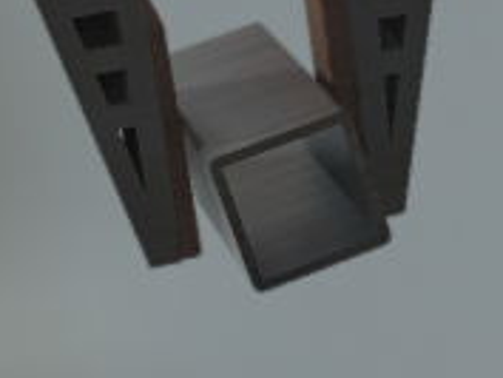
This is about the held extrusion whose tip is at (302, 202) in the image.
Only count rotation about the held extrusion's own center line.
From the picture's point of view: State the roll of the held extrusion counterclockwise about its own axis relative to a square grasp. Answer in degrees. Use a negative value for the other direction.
9.2
